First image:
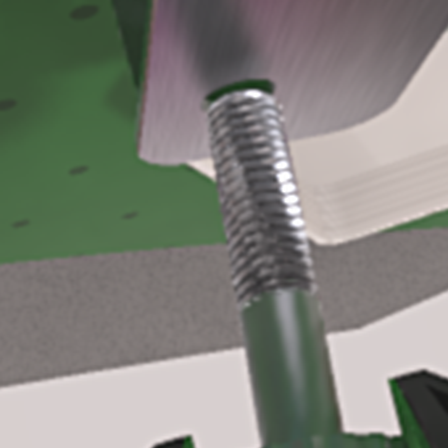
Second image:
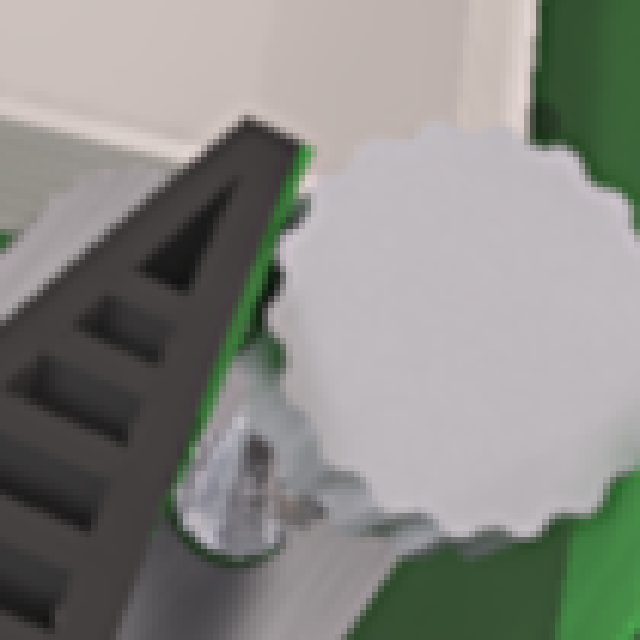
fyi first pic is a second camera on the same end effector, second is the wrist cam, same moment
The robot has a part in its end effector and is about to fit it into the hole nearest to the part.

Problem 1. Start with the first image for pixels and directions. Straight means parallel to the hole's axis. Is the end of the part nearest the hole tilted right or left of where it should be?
right
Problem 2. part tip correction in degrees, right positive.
-5
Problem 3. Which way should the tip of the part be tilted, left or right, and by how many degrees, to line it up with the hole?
Left, 5 degrees
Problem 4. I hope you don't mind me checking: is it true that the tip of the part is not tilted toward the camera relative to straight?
Yes
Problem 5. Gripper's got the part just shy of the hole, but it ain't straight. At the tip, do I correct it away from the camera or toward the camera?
Toward
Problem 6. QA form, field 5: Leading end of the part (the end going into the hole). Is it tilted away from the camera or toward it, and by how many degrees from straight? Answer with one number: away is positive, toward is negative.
13°
